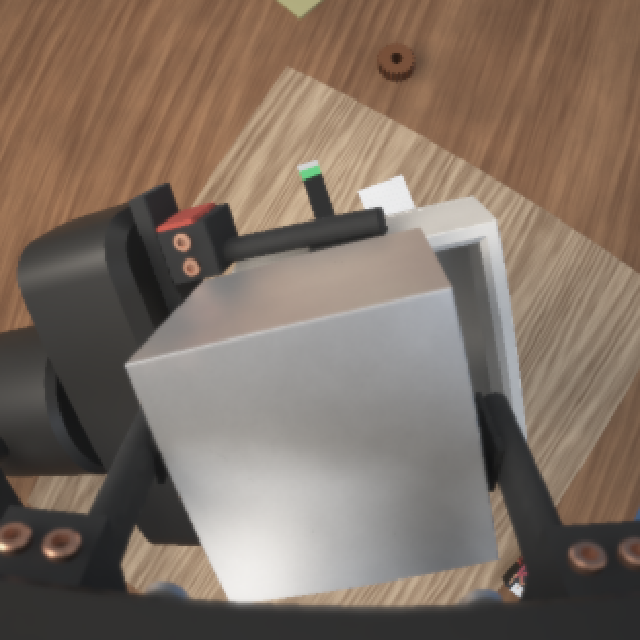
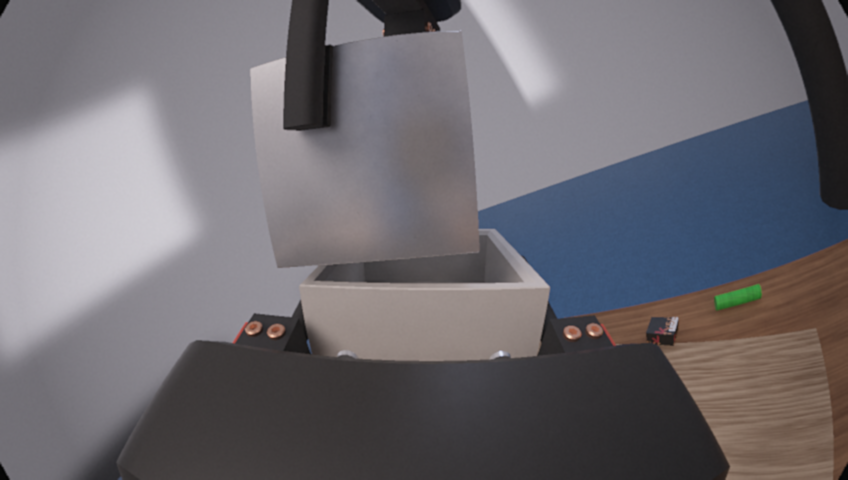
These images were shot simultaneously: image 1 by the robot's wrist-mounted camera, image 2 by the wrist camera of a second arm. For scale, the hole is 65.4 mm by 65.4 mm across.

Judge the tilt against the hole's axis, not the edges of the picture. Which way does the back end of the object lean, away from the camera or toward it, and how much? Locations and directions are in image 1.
Toward the camera, 5 degrees.
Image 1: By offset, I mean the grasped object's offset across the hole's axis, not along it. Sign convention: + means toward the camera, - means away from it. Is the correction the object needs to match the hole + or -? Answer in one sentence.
The correction is -.
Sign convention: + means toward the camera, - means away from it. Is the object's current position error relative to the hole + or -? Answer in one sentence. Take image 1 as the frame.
The error is +.
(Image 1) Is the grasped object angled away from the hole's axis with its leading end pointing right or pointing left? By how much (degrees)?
Right, 2°
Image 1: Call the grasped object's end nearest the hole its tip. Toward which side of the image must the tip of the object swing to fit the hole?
Left
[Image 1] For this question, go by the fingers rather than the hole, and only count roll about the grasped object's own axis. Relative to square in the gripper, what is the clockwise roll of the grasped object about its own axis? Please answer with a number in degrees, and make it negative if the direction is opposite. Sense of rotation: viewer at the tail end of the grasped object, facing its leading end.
-16
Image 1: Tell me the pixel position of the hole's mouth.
(390, 373)
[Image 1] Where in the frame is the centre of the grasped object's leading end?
(337, 355)
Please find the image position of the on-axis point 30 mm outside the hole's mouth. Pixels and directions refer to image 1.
(399, 430)
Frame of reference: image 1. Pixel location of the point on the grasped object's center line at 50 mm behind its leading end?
(326, 450)
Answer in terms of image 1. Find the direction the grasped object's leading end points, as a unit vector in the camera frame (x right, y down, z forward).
[0.04, -0.36, 0.93]
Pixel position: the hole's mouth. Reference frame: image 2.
(424, 249)
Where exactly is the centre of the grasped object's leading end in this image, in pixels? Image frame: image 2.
(385, 233)
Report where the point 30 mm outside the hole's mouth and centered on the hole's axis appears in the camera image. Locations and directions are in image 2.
(425, 175)
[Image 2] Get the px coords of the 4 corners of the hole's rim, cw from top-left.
(362, 230), (487, 231), (527, 279), (321, 278)
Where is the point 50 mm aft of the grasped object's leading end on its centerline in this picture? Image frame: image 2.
(370, 94)
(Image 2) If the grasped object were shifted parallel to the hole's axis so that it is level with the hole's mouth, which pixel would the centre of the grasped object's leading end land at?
(385, 258)
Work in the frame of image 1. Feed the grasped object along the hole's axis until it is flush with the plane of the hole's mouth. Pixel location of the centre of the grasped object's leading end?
(337, 340)
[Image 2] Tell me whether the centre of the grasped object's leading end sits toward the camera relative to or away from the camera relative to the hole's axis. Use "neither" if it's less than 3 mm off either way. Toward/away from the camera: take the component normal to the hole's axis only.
Toward
